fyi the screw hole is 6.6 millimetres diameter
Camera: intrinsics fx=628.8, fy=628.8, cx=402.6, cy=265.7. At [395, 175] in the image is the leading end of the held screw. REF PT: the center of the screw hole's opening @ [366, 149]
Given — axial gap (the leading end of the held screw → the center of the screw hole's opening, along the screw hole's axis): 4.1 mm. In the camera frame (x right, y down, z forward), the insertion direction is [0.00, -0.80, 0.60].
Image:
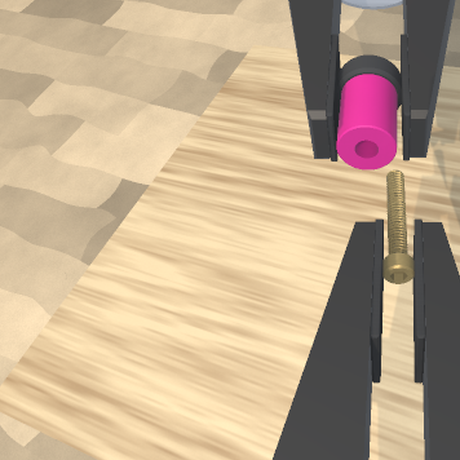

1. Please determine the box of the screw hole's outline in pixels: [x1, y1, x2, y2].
[354, 140, 378, 158]
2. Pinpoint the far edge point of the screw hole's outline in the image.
[366, 158]
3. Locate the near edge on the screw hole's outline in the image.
[366, 140]
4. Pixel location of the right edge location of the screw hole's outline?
[378, 149]
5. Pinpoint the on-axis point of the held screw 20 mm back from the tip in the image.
[397, 231]
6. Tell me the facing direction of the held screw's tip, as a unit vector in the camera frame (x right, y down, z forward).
[-0.03, -0.80, 0.59]
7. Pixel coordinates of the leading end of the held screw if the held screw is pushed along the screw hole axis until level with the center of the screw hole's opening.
[395, 165]
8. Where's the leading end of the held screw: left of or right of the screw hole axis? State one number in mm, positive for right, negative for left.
8
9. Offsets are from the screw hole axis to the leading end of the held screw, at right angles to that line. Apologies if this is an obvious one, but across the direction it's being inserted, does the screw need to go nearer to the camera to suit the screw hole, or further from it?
nearer
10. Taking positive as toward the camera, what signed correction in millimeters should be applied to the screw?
+5 mm
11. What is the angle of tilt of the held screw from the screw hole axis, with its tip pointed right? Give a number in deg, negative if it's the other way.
-2
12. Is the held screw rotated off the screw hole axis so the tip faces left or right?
Left
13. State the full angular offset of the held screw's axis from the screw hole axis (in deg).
2
